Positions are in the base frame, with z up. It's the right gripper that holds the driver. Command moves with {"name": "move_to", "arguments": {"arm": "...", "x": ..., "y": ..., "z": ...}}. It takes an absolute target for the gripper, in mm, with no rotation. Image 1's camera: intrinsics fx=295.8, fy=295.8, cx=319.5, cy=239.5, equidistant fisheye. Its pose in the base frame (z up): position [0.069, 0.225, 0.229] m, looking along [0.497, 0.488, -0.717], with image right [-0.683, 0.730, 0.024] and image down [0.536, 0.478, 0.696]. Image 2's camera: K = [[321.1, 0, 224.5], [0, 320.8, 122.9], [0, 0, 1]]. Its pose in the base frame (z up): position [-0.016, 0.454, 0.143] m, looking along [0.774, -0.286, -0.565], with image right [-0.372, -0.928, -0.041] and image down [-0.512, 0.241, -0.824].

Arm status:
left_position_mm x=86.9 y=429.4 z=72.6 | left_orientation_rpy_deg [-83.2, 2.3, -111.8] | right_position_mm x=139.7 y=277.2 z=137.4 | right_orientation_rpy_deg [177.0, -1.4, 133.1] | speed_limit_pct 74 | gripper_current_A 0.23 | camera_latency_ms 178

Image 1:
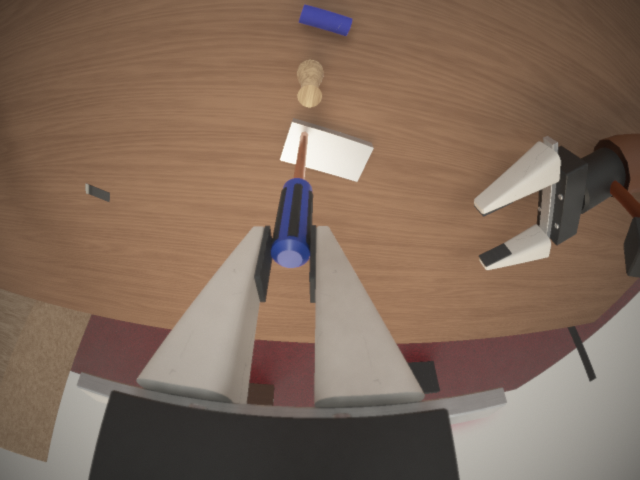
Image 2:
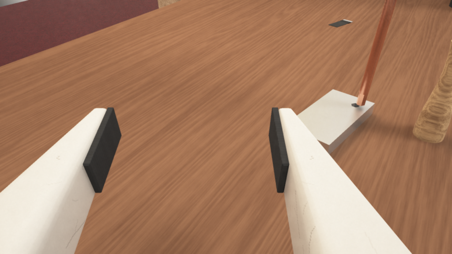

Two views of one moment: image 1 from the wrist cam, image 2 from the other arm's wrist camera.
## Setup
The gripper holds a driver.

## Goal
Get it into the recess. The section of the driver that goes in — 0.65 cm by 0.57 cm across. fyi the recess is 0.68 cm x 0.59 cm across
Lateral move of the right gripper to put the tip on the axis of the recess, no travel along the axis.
{"name": "move_to", "arguments": {"arm": "right", "x": 142.7, "y": 278.7, "z": 137.4}}
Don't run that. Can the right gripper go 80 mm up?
{"name": "move_to", "arguments": {"arm": "right", "x": 139.7, "y": 277.2, "z": 217.4}}
